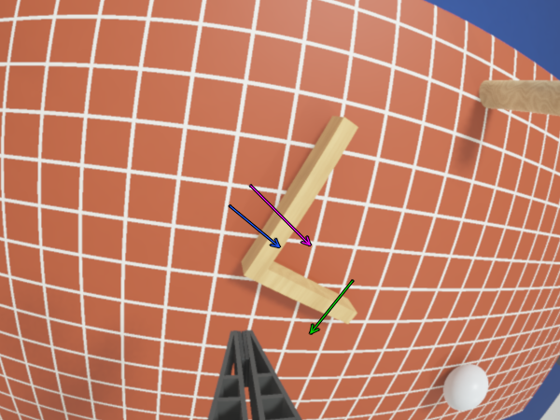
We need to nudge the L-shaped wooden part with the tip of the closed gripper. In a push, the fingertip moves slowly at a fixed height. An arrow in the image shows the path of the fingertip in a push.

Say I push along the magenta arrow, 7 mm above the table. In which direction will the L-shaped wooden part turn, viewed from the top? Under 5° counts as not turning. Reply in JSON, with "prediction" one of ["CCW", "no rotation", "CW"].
{"prediction": "no rotation"}
